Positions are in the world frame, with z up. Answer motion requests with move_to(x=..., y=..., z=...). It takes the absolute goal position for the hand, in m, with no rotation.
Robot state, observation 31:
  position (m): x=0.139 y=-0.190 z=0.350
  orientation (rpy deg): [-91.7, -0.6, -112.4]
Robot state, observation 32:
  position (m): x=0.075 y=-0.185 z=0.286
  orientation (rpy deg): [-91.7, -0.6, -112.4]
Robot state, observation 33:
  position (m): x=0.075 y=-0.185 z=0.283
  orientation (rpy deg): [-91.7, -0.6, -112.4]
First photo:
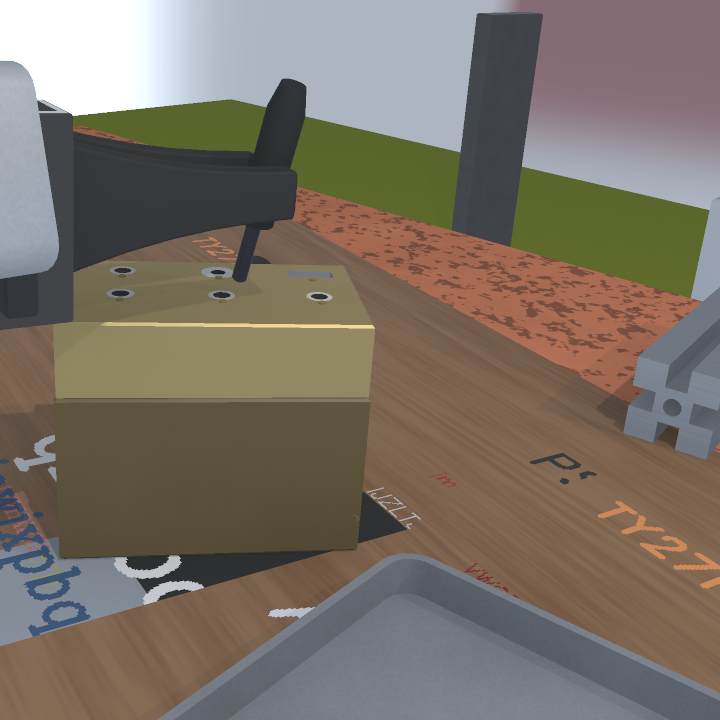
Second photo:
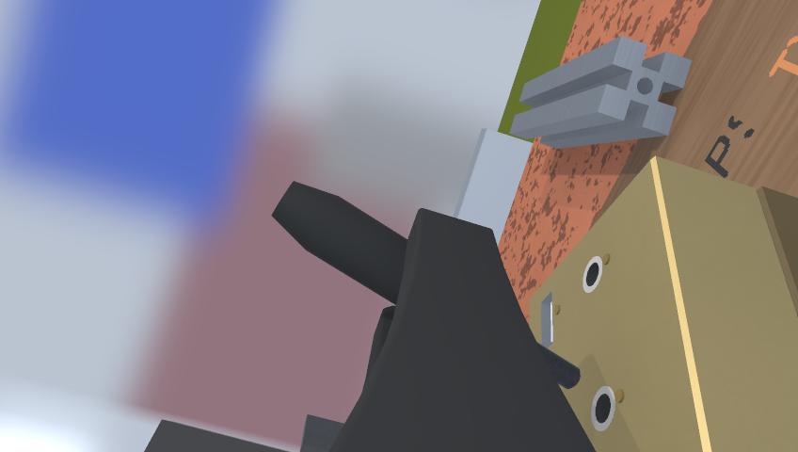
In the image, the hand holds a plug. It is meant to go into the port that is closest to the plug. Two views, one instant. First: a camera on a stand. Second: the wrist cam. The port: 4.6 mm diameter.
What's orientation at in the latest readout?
[-91.7, -0.6, -112.4]
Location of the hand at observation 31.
x=0.139 y=-0.190 z=0.350
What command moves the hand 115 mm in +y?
move_to(x=0.075, y=-0.070, z=0.283)
